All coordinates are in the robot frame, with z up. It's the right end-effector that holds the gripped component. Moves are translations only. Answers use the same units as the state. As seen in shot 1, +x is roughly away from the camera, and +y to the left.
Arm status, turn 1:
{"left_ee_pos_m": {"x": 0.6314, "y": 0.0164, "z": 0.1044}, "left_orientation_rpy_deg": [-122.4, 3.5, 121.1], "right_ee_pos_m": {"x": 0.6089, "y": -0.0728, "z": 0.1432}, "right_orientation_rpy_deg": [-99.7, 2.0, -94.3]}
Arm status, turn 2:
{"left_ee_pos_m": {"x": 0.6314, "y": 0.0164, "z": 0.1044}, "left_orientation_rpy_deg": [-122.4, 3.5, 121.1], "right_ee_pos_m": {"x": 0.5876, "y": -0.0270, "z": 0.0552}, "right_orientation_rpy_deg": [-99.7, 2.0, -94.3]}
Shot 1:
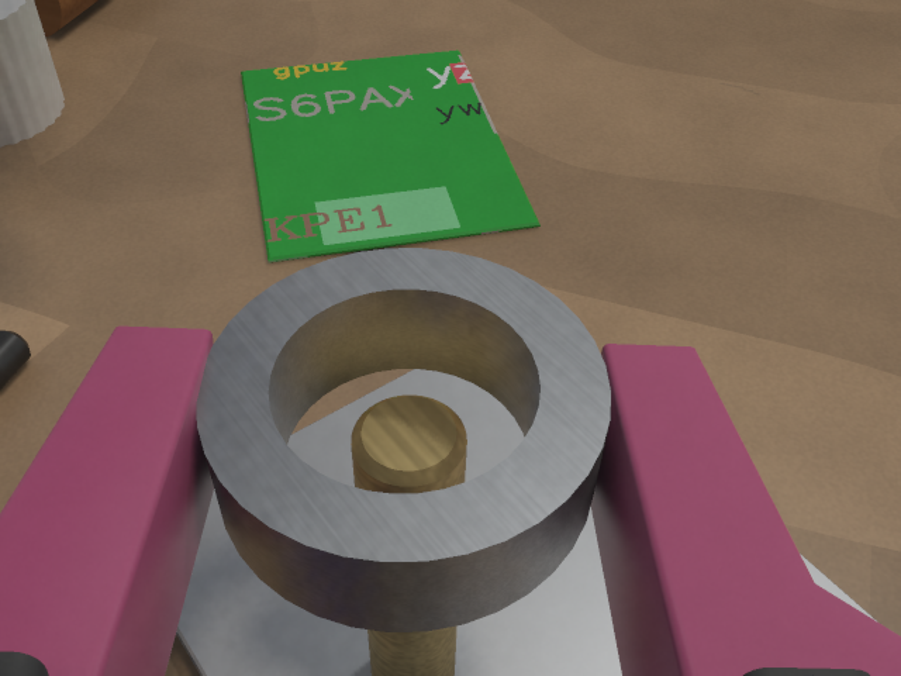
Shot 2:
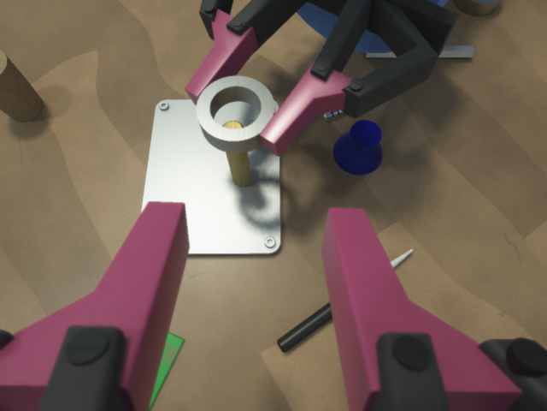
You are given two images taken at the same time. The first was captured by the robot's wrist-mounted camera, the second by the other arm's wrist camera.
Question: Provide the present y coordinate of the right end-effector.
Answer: -0.0270 m
